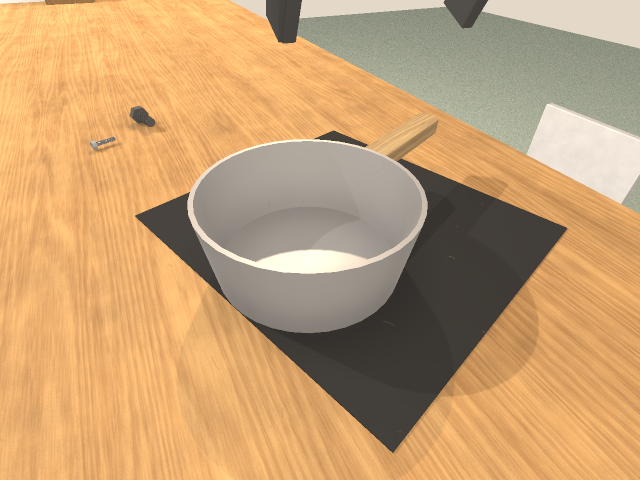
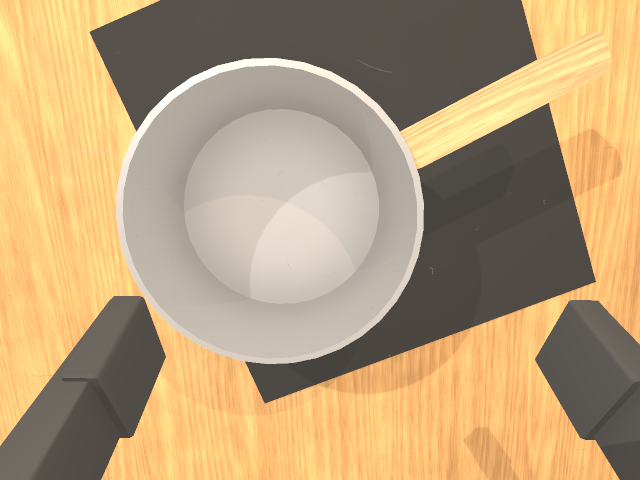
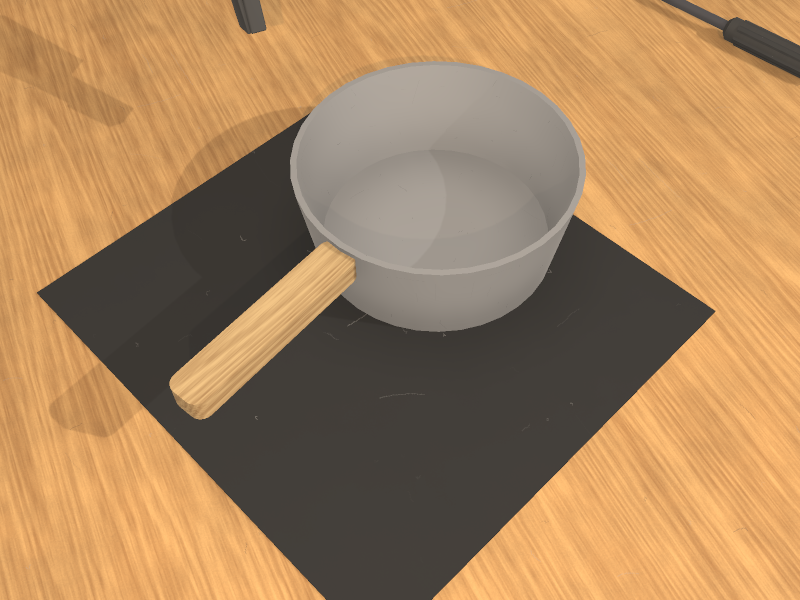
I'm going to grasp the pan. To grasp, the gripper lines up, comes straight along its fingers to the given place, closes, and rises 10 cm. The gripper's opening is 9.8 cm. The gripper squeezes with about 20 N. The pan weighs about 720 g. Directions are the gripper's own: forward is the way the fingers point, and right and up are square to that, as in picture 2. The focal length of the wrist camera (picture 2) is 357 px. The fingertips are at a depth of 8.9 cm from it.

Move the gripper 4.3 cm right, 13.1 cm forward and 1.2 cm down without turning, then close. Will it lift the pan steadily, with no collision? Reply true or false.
false

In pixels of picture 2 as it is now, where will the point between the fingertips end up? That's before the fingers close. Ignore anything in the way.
(409, 163)

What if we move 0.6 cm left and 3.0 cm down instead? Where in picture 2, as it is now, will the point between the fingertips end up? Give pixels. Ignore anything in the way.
(325, 396)

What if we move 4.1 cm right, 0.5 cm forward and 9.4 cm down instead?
(434, 471)

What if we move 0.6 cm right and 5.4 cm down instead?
(360, 437)

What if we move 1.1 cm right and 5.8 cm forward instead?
(370, 211)
